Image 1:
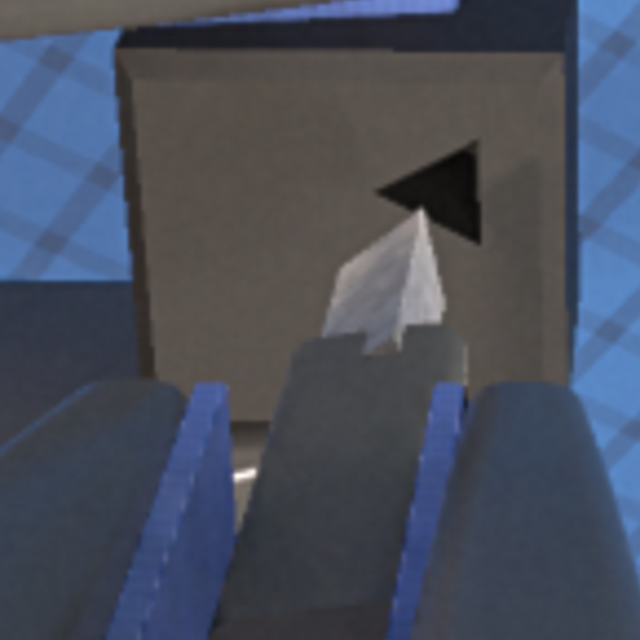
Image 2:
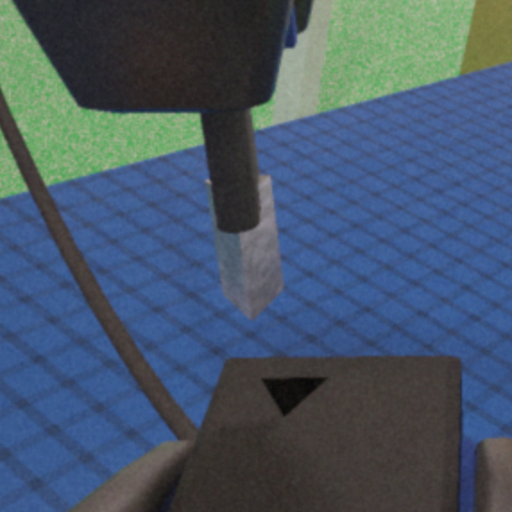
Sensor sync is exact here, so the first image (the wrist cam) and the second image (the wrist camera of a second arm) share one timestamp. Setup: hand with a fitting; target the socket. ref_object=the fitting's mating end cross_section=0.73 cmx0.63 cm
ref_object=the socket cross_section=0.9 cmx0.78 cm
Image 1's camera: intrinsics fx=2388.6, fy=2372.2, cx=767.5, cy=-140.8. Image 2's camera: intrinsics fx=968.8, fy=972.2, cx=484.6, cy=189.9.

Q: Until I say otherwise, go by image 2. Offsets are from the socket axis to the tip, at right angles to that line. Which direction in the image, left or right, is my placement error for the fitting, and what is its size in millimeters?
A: Left, 3 mm
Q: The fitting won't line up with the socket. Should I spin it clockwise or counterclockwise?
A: Spin it 10° clockwise.
